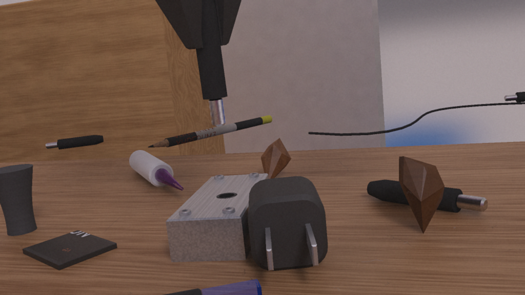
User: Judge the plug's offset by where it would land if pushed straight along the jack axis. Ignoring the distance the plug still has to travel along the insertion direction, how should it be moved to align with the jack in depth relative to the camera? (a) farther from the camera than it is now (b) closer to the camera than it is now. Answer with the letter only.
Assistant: b
